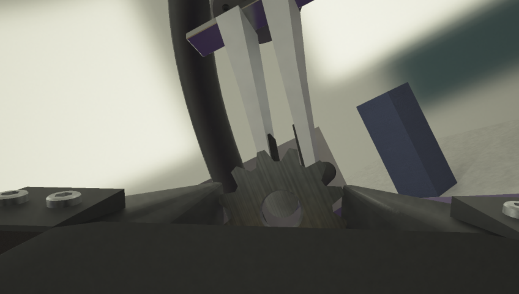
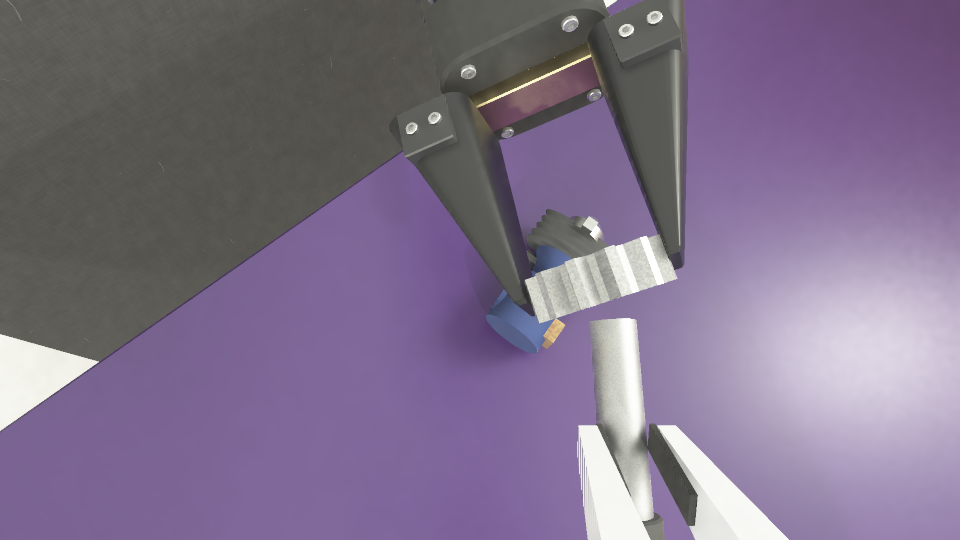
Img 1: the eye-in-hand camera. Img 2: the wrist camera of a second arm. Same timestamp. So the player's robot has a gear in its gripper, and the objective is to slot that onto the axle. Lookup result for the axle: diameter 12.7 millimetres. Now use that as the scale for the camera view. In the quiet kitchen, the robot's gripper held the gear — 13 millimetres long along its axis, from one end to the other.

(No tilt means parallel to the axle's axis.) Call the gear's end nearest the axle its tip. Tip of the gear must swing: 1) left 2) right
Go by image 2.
1
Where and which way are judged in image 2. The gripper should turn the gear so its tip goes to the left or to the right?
So the tip goes to the left.
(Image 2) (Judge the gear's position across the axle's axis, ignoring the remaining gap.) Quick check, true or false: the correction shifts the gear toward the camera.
True
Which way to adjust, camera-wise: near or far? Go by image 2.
Near.
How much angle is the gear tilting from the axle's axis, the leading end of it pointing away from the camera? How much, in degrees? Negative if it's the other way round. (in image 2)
7
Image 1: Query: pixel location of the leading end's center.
(281, 209)
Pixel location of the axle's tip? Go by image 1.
(281, 200)
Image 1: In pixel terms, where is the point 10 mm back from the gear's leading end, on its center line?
(281, 211)
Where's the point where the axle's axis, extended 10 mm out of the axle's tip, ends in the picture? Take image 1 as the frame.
(273, 205)
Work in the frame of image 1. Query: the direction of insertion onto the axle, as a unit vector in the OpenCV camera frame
[0.31, 0.00, 0.95]
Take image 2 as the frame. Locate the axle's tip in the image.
(612, 321)
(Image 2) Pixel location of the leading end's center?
(606, 301)
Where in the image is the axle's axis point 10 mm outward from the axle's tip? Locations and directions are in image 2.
(609, 285)
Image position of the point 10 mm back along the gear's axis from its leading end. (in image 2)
(594, 268)
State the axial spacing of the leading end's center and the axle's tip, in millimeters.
6 mm
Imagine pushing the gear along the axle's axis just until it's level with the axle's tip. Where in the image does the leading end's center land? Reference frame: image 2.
(607, 322)
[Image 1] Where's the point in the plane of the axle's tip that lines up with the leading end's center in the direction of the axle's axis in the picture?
(285, 207)
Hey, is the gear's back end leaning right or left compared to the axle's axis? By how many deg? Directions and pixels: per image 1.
Right, 14 deg
